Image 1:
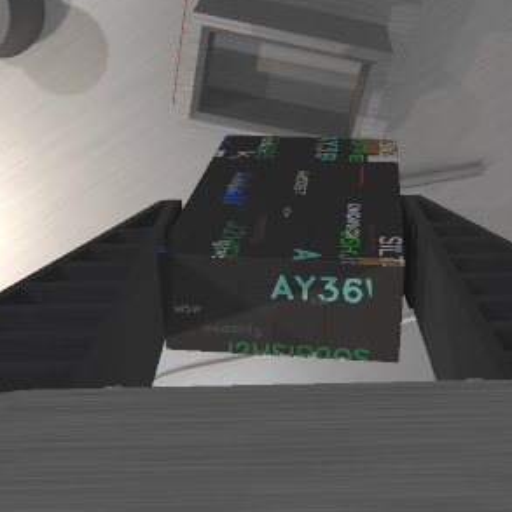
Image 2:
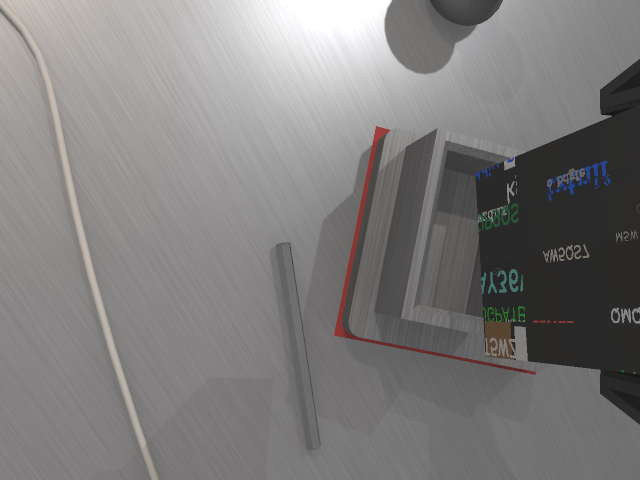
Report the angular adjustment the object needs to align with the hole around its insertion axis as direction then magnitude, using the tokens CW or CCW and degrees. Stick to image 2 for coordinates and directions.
CW 12
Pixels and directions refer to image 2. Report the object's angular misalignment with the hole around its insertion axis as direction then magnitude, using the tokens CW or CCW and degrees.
CCW 12
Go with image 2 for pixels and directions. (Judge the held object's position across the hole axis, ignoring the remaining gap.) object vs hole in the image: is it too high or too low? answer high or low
low
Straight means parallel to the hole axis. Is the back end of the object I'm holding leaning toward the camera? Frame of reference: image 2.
No.
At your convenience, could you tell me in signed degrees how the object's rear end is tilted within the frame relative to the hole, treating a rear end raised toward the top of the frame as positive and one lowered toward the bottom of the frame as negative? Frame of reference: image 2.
+4°
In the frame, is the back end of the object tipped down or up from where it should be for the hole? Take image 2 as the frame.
up
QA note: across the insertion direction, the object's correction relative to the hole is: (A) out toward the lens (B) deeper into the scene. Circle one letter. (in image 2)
B
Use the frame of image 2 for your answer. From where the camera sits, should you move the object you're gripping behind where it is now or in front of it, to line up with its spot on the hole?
Behind
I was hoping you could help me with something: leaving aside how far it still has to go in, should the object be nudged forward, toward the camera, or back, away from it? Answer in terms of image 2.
back
